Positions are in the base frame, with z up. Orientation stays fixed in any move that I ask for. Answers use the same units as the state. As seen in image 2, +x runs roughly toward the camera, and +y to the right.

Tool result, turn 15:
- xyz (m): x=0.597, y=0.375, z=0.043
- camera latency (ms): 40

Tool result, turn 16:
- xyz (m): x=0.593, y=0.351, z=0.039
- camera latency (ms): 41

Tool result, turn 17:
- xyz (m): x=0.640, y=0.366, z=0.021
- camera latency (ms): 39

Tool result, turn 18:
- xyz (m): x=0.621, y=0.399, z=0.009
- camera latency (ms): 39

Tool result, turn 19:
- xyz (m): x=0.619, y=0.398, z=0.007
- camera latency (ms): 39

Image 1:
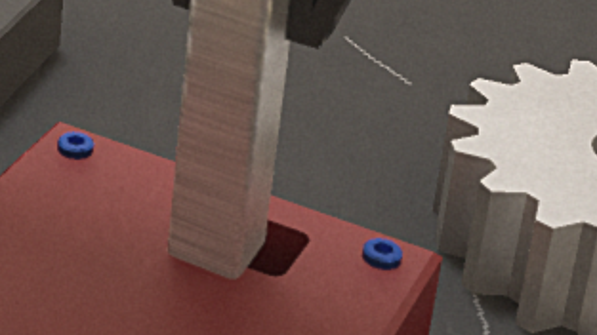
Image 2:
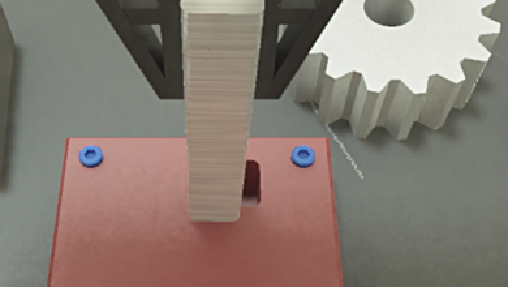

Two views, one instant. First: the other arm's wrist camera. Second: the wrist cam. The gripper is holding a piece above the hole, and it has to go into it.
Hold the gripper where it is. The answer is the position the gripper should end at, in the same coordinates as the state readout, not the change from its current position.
x=0.619, y=0.398, z=0.007

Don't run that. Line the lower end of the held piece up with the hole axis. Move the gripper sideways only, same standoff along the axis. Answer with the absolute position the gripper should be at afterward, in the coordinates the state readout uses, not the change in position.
x=0.615, y=0.401, z=0.007

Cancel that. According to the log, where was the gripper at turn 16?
x=0.593, y=0.351, z=0.039
